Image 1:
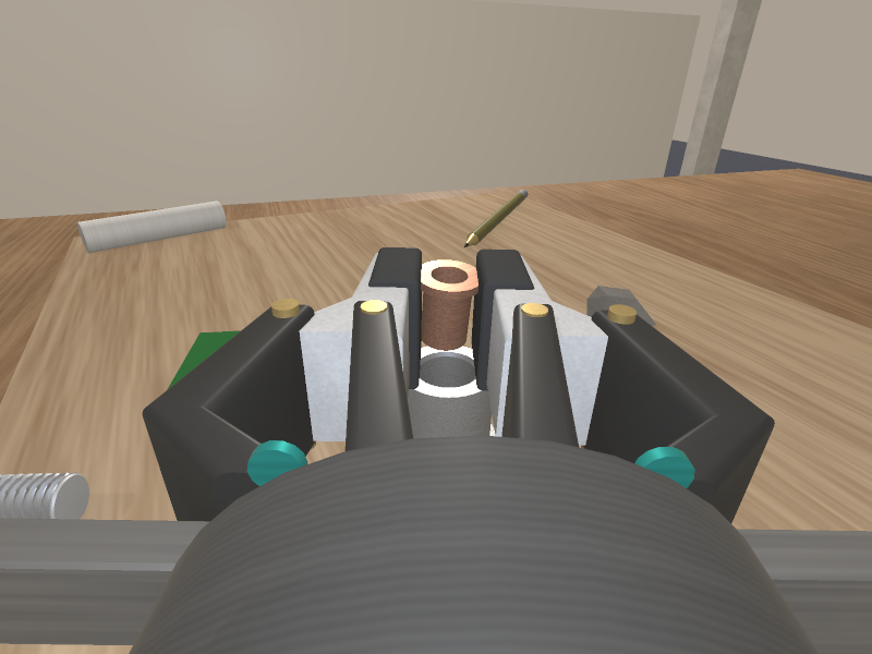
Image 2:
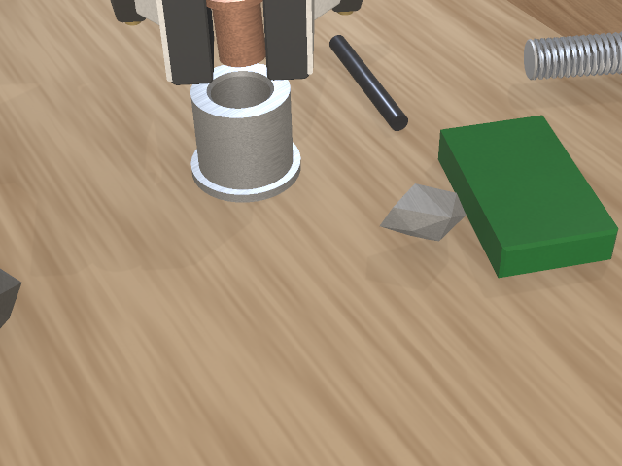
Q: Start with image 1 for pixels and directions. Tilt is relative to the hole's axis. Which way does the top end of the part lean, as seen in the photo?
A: Right
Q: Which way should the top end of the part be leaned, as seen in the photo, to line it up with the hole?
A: Left
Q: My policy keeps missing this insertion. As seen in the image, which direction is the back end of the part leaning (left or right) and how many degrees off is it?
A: Right, 3 degrees
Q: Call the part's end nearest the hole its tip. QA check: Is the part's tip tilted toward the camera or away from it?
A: The tip is tilted 5° away from the camera.
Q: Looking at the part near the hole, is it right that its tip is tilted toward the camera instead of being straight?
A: No
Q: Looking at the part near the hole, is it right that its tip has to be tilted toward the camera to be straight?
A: Yes
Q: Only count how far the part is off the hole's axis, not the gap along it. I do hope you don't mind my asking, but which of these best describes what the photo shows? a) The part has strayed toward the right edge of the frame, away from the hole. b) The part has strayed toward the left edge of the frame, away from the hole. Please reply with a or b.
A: b
